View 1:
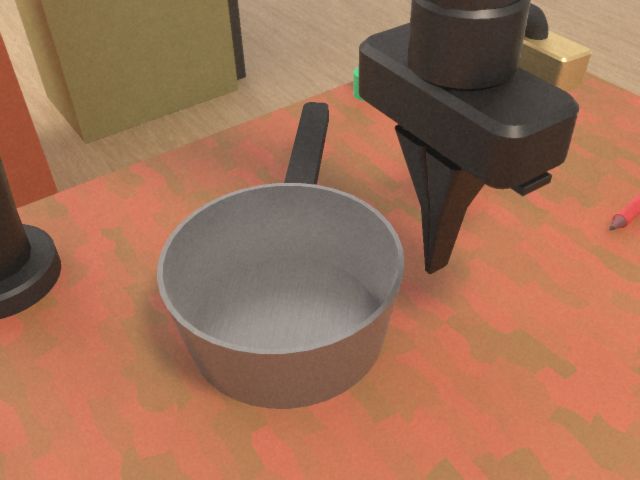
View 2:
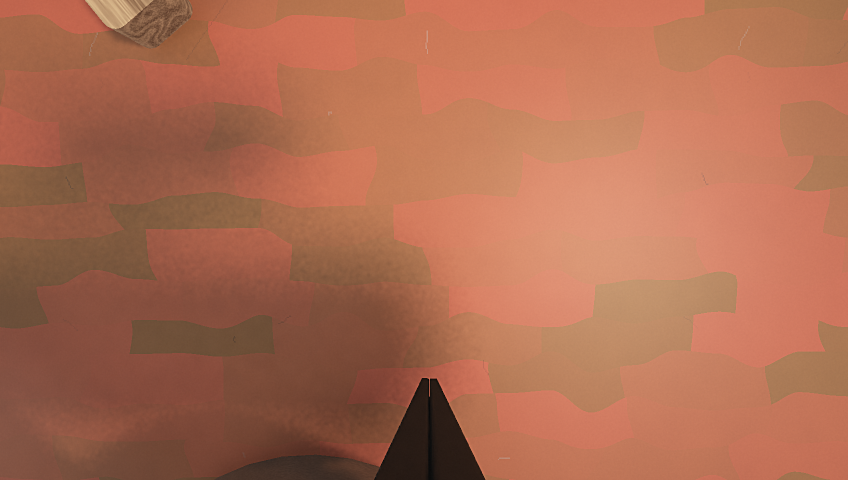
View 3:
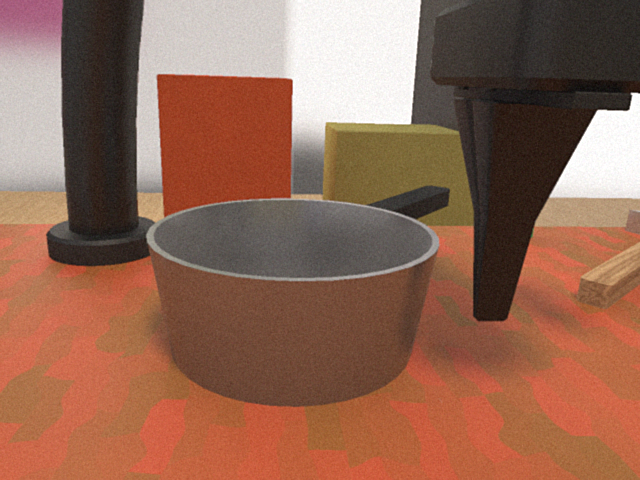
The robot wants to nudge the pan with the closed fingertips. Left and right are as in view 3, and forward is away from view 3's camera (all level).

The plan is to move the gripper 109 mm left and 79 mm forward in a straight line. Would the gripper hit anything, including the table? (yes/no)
yes
